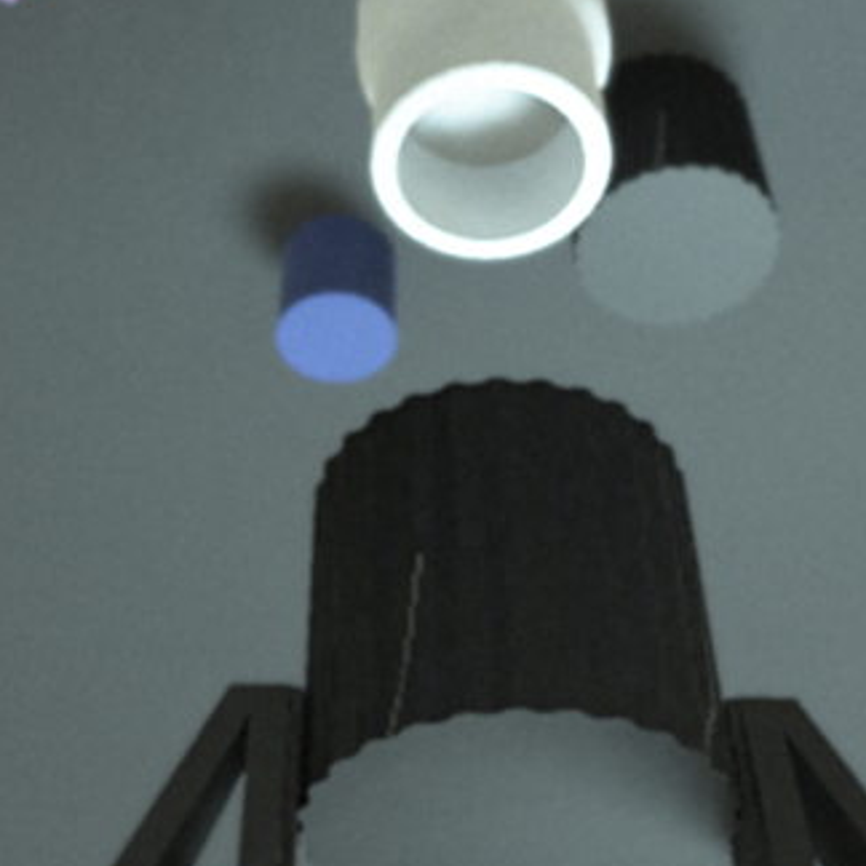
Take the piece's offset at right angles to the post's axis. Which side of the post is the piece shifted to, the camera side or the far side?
The camera side, 1 mm.
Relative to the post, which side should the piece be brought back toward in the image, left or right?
Right
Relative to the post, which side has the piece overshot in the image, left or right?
Left
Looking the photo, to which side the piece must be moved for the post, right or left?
Right
